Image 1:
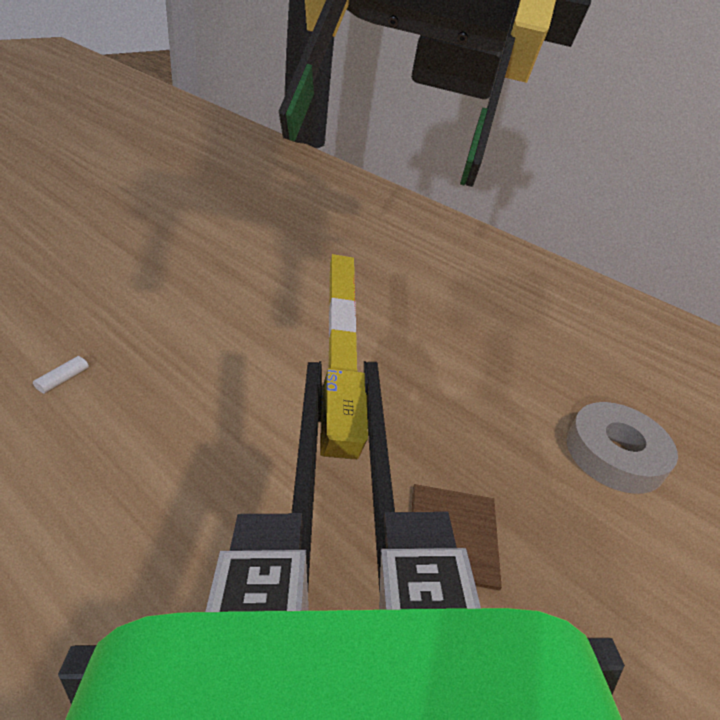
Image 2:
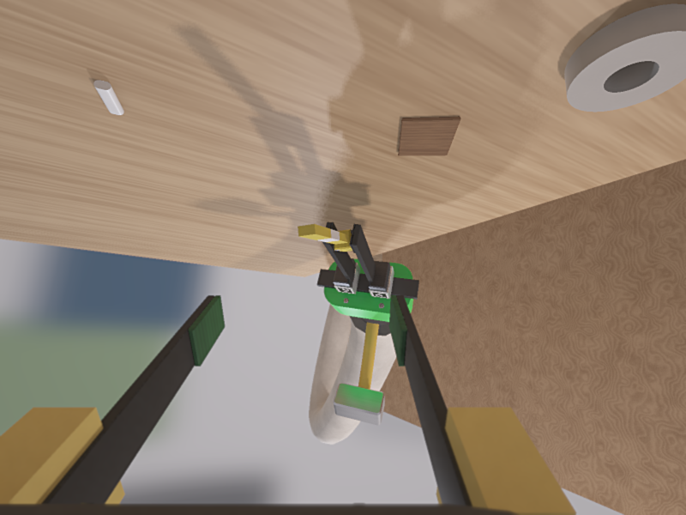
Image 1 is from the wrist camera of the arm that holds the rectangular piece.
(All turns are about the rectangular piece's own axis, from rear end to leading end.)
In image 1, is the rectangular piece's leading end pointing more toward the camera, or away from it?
away
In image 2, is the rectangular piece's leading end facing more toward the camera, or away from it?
toward
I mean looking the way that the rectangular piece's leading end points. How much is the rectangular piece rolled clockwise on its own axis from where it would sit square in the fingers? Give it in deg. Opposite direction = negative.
12
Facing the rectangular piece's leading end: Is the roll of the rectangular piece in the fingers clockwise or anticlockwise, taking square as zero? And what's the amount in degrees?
anticlockwise, 12°
